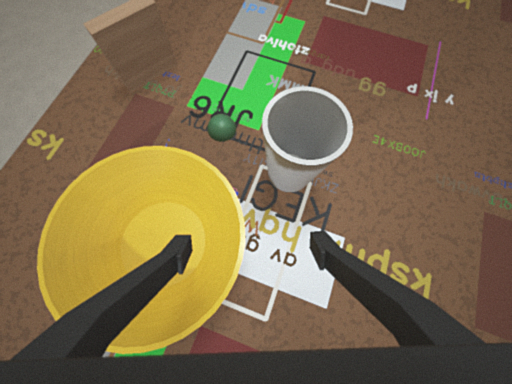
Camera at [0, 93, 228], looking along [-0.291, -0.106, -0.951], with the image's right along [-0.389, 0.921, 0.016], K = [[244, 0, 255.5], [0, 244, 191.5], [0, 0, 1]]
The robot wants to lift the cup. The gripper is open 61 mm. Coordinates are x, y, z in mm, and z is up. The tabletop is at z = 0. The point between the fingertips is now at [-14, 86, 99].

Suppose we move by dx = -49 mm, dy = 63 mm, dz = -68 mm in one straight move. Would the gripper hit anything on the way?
No

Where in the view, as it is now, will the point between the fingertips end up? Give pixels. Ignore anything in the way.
[346, 225]

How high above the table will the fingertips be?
31 mm

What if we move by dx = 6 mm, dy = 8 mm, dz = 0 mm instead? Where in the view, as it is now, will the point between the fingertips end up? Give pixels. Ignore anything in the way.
[261, 257]

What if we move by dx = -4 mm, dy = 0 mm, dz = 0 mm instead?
[254, 233]
